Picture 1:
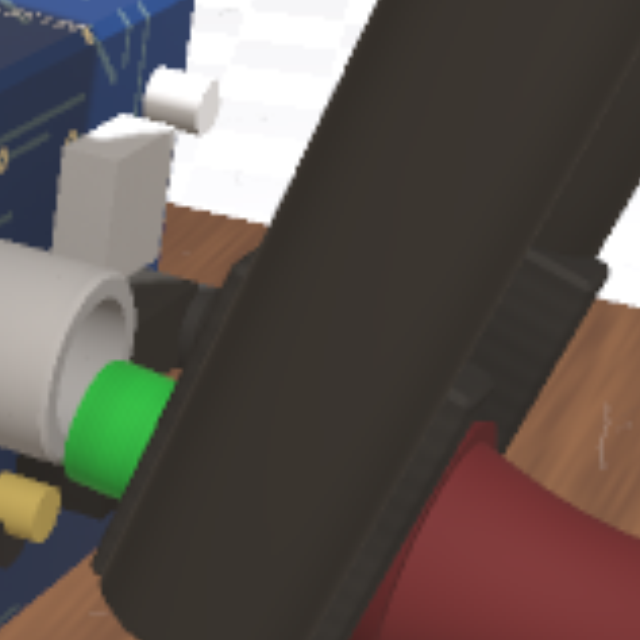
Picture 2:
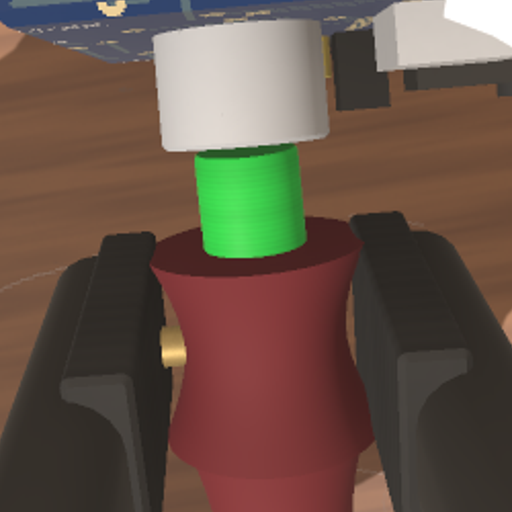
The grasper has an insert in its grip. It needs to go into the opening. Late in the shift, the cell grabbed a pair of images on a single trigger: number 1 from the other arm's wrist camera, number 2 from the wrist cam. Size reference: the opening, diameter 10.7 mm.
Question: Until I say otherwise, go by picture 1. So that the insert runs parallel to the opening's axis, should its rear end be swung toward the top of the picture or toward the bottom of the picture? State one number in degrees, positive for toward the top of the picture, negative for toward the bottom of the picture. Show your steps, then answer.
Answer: Tip at (93, 418)
30 mm back along its center line: (479, 577)
If it were straight, that would be at (488, 538)
The difference has a component of 41.0 px toward the bottom of the picture
At about 14.76 px/mm, that's 41.0 / 14.76 = 2.8 mm
Its rear end leans asin(2.8 / 30) = 5° that way, so its tip points toward the top of the picture
=> 5
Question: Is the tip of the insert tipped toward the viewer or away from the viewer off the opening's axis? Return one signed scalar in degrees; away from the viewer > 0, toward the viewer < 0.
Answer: -4
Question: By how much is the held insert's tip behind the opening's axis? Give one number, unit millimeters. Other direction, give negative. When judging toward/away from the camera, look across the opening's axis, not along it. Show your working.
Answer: Picture 1: tip at (93, 418), opening at (92, 369)
Picture 2: tip at (245, 149), opening at (245, 143)
Let g be the gap along the axis, d the offset away from picture 1's camera, and s the offset downward in picture 1
s ≈ 3.3 mm
In picture 1 it looks 1.2 mm out along the axis: 0.93 g + 0.37 d = 1.2
In picture 2 it looks -0.1 mm across the axis (right is positive): 0.9 d - 0.44 s = -0.1
Solving: g = 0.7 mm, d = 1.5 mm
=> 1.5
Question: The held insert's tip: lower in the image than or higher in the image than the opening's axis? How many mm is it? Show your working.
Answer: Tip at (93, 418), opening at (92, 369)
Gap along the axis ≈ 0.7 mm
Pushed straight in, it lands at (85, 415)
Its miss has a component of 46.1 px toward the bottom of the picture
Scale that way ≈ 13.86 px/mm
Offset = 46.1 / 13.86 = 3.3 mm
=> 3.3 mm lower
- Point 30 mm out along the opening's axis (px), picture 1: (490, 487)
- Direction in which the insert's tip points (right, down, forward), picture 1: [-0.83, -0.40, 0.38]
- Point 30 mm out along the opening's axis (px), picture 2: (275, 483)
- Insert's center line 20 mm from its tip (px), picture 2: (267, 358)
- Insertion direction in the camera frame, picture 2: [-0.09, -1.00, -0.03]
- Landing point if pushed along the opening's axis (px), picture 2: (244, 142)
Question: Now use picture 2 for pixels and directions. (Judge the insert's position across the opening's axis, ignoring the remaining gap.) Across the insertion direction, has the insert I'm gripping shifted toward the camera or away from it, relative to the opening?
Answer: It has shifted away from the camera.
